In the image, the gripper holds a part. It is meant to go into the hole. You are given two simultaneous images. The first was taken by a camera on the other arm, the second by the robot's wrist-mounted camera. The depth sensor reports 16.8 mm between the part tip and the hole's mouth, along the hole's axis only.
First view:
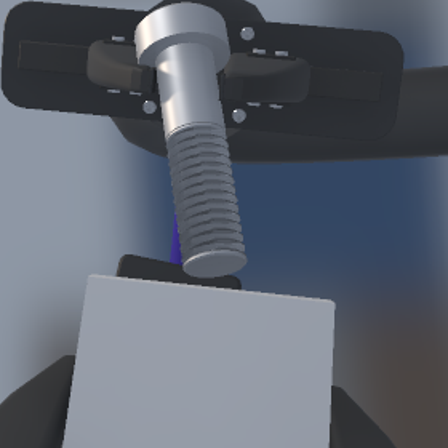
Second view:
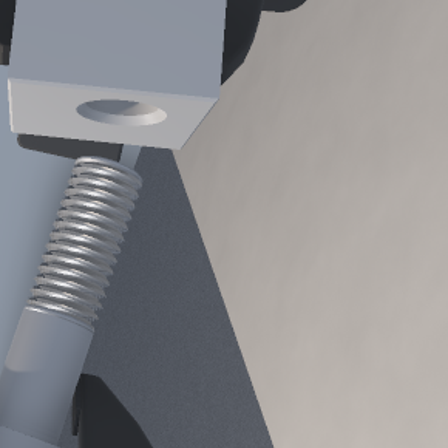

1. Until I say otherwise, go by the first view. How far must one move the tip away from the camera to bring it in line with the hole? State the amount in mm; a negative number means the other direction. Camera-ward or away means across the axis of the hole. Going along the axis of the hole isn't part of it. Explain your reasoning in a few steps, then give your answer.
Tip at (215, 266), hole at (221, 324)
Gap along the axis ≈ 16.8 mm
Pushed straight in, it lands at (208, 336)
Its miss has a component of 12.7 px farther from the camera
Scale that way ≈ 1.01 px/mm
Offset = 12.7 / 1.01 = 12.6 mm
=> -12.6
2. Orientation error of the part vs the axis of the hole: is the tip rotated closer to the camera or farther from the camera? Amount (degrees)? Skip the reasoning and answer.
4 degrees closer
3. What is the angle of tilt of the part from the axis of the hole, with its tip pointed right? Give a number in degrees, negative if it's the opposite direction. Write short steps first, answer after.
Tip at (215, 266)
50 mm back along its center line: (188, 89)
If it were straight, that would be at (232, 81)
The difference has a component of 43.5 px left
At about 3.84 px/mm, that's 43.5 / 3.84 = 11.3 mm
Its back end leans asin(11.3 / 50) = 13° that way, so its tip points right
=> 13
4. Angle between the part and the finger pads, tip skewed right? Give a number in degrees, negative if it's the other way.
13
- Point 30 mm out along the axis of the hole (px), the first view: (233, 197)
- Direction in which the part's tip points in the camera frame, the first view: [0.11, 0.89, -0.45]
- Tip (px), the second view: (109, 169)
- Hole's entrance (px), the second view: (121, 113)
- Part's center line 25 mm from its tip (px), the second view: (73, 275)
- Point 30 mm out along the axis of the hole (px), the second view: (109, 237)
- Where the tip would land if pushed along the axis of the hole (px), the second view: (116, 97)
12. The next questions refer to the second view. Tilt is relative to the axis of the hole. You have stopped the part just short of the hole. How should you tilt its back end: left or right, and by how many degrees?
Right, 13°
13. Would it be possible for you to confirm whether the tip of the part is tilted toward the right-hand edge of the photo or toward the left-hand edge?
It is tilted toward the right-hand edge.
